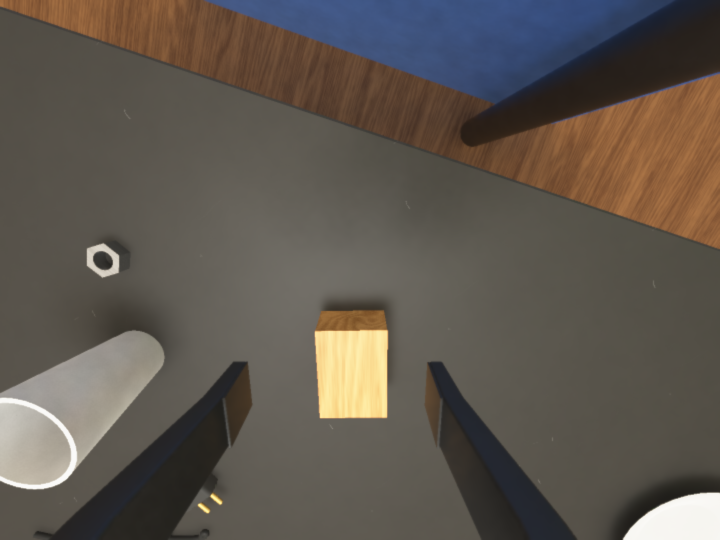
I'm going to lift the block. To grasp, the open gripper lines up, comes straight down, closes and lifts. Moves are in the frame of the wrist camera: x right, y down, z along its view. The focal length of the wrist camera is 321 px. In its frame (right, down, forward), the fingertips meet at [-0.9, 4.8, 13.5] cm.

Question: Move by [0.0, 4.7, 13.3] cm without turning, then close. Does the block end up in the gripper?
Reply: Yes

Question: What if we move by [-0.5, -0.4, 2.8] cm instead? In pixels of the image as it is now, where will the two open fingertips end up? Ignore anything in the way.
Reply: [258, 355] and [404, 356]

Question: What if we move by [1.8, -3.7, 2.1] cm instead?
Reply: [301, 292] and [453, 292]

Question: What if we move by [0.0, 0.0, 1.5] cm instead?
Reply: [261, 372] and [419, 372]

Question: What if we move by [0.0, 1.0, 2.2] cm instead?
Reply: [265, 388] and [416, 389]
